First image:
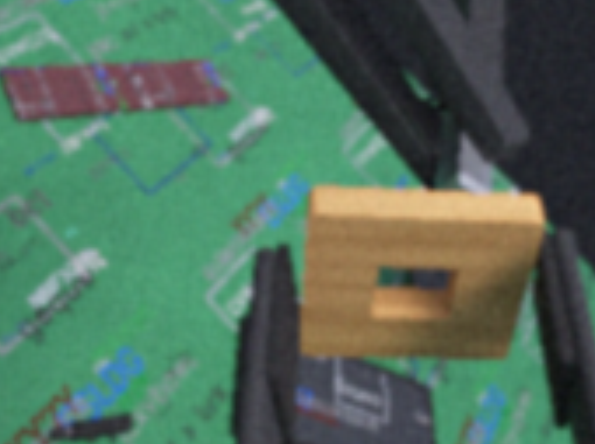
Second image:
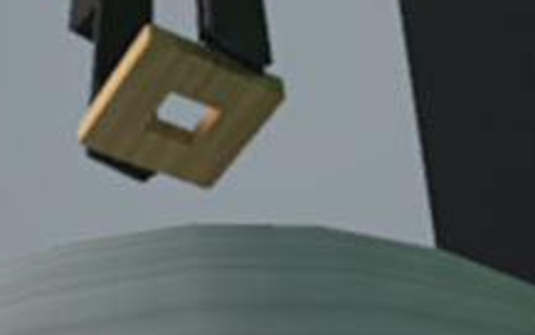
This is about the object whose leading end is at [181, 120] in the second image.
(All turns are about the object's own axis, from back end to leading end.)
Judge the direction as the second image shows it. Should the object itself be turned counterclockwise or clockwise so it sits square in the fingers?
clockwise
